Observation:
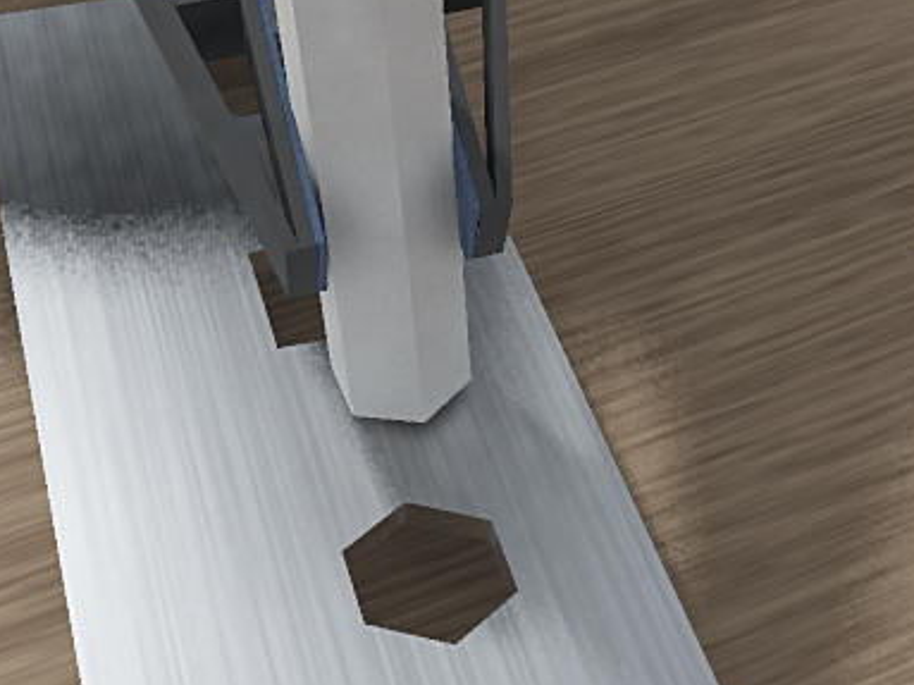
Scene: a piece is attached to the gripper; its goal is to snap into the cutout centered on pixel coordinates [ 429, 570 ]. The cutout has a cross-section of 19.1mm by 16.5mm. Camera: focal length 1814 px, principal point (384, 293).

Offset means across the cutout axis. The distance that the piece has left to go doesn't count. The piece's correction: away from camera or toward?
Toward the camera.

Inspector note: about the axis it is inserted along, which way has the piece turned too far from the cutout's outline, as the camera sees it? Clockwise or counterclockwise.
counterclockwise

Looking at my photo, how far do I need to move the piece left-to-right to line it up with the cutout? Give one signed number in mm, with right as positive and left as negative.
+3.9 mm

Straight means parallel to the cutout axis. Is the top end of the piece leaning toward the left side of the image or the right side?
Left side

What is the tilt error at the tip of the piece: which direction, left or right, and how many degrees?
Right, 5.6°

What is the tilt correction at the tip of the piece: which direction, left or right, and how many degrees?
Left, 5.6°
